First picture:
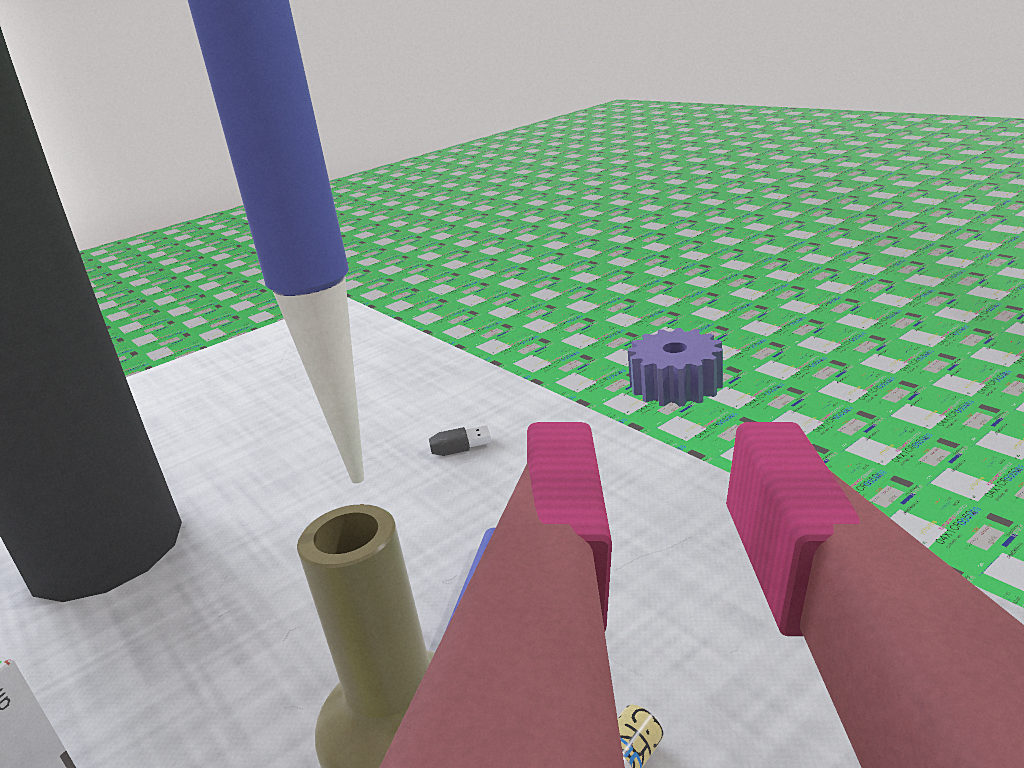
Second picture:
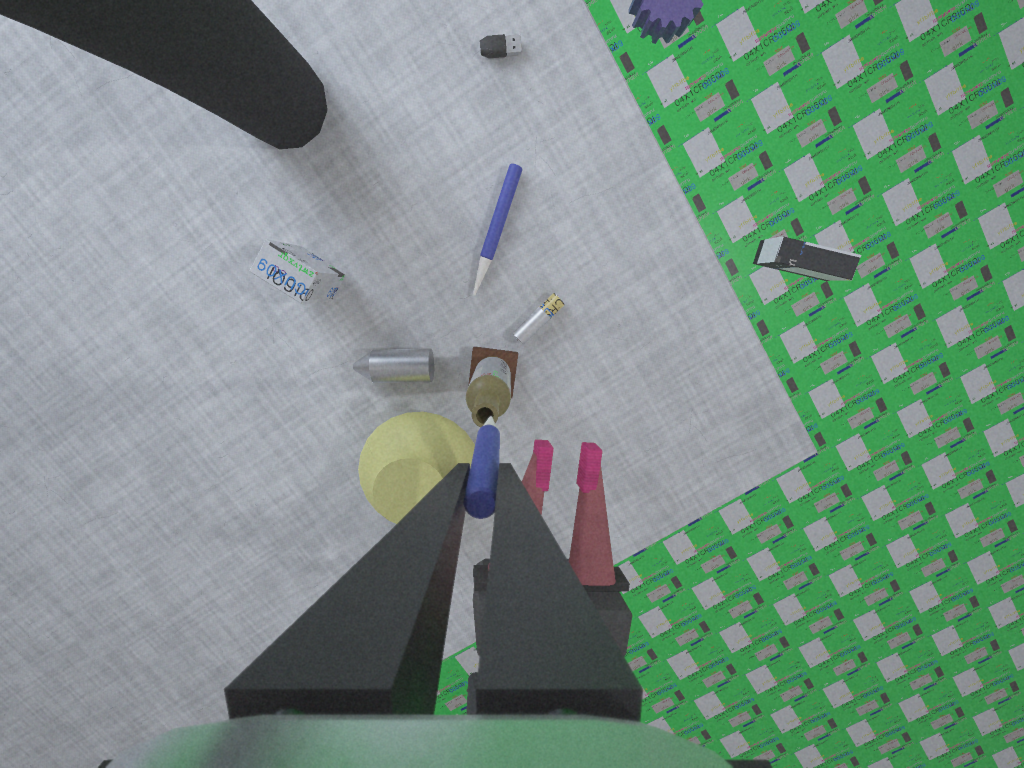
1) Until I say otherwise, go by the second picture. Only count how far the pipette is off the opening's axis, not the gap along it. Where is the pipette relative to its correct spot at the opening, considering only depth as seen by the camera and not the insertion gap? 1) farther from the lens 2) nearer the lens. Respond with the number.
2
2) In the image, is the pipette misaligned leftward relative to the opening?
No
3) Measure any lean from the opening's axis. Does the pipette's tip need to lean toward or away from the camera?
It needs to lean toward the camera.
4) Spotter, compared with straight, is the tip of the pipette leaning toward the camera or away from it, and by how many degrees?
Away from the camera, 2°
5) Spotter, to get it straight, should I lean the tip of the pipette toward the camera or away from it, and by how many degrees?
Toward the camera, 2°
